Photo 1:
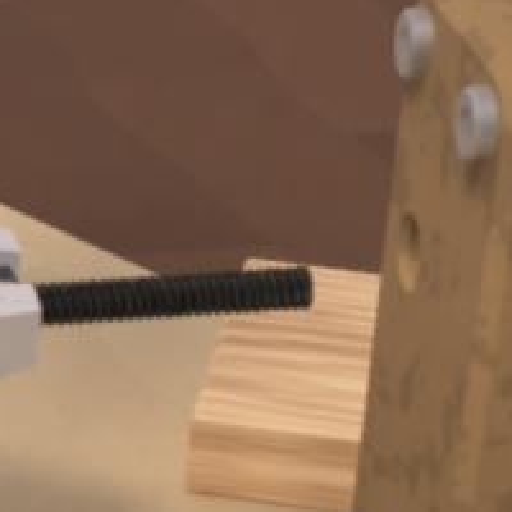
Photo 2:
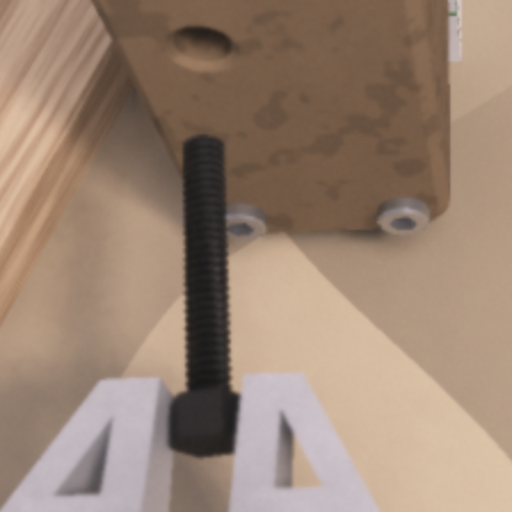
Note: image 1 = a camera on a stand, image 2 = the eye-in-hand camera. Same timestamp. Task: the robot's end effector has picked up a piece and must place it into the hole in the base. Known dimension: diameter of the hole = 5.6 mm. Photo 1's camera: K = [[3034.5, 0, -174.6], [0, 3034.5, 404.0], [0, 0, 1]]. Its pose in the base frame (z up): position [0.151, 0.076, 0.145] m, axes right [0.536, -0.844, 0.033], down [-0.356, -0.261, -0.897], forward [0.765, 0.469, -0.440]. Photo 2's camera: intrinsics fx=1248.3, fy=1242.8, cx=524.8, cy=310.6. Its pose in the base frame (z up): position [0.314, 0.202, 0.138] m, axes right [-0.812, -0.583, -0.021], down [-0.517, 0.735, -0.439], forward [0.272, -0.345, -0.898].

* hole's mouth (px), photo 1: (409, 252)
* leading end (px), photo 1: (307, 287)
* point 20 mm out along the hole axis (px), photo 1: (182, 253)
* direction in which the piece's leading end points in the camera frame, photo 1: [0.98, -0.07, 0.17]
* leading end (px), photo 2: (203, 144)
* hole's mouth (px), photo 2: (202, 49)
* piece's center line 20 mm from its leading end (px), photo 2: (207, 335)
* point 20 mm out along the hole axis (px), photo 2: (182, 230)
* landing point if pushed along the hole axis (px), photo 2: (211, 70)
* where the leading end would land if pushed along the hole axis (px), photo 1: (405, 287)
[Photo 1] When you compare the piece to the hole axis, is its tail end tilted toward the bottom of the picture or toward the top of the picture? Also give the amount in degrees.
3° down
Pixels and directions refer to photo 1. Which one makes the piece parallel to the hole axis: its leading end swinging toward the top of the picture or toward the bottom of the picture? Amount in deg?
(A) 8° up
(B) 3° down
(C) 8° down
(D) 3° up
B
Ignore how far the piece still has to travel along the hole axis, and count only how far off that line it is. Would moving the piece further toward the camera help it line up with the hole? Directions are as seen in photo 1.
Yes
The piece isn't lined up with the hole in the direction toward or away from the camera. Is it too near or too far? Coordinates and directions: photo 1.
Too far
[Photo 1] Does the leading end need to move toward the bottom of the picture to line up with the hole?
no
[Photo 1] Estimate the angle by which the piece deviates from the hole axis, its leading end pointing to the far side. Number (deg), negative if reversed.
5
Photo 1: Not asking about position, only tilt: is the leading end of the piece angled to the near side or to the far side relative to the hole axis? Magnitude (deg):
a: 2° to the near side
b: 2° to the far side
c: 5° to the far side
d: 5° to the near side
c
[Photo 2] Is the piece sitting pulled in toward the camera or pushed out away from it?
Pushed out away from the camera, 3.1 mm.
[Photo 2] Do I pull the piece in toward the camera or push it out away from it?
Pull it in toward the camera, 3.1 mm.
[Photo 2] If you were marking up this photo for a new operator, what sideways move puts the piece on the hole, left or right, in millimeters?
Left, 1.1 mm
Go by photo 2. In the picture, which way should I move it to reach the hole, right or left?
left
